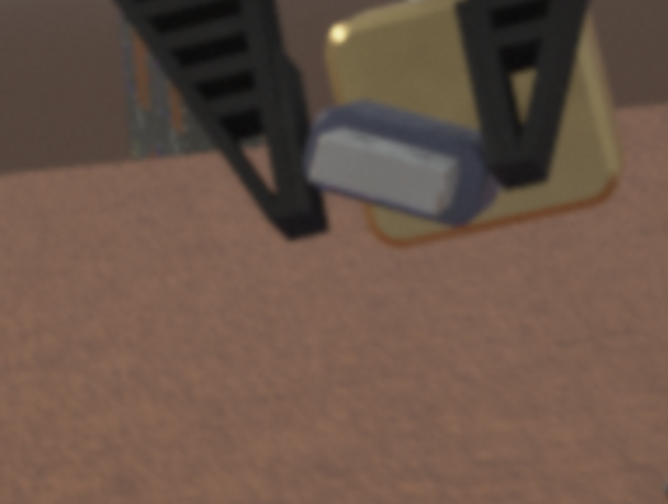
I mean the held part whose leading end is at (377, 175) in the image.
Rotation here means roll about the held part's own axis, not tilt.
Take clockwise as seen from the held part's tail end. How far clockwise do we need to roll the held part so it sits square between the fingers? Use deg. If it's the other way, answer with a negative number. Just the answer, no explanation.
29
